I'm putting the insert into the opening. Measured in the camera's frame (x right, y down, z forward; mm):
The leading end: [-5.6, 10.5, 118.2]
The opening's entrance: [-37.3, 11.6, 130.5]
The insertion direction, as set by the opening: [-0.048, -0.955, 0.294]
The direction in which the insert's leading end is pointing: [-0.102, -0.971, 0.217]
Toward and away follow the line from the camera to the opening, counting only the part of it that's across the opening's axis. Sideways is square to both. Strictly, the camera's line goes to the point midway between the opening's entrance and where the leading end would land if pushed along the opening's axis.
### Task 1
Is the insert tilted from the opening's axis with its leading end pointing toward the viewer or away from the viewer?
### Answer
toward
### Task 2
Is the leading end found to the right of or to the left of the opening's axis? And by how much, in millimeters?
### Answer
29.2 mm right
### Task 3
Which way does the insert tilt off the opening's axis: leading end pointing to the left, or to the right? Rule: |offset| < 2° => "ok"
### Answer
left
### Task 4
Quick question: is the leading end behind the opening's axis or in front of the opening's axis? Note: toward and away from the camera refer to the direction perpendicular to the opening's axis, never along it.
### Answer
in front
